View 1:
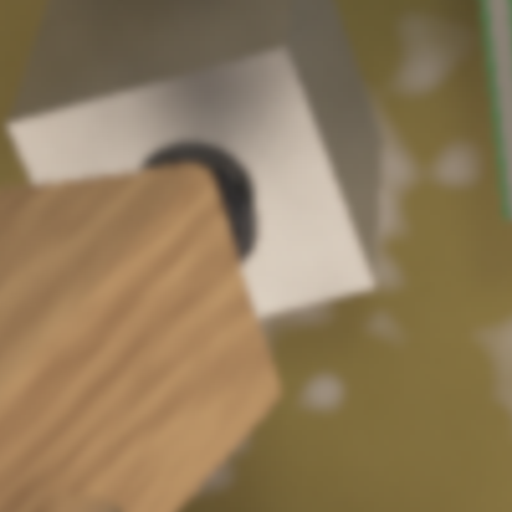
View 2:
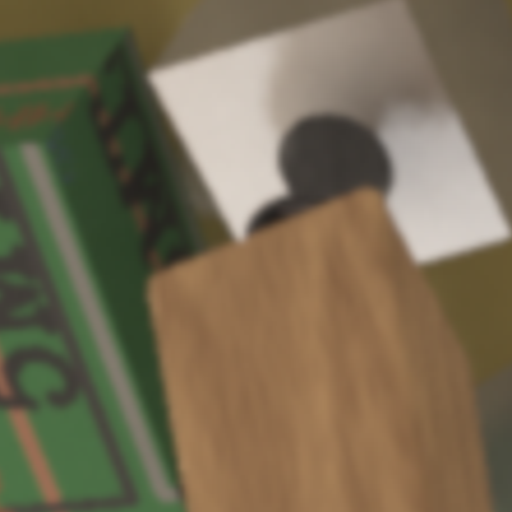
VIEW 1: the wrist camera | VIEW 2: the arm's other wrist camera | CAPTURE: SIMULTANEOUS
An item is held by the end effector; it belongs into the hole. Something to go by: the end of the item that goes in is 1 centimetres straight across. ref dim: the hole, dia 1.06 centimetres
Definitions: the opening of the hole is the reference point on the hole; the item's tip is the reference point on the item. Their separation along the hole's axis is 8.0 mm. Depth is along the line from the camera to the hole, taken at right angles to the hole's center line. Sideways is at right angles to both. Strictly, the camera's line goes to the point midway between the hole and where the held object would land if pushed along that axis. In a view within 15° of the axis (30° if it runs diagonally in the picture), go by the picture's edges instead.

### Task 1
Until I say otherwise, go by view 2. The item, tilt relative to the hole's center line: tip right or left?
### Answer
Left
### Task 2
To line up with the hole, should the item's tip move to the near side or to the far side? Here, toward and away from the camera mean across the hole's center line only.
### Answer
Near side
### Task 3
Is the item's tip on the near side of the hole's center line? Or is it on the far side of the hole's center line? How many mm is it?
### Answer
3.5 mm to the far side
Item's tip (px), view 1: (205, 214)
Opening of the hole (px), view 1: (194, 196)
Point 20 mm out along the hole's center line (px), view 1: (170, 325)
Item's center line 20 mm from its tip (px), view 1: (100, 331)
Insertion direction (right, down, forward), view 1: [0.03, -0.61, 0.79]
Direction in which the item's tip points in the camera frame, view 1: [0.33, -0.54, 0.77]
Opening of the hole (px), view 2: (335, 168)
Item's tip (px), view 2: (300, 240)
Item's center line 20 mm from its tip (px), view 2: (321, 365)
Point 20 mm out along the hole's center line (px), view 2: (281, 277)
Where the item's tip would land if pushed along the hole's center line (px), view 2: (321, 198)
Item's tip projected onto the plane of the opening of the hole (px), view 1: (213, 165)
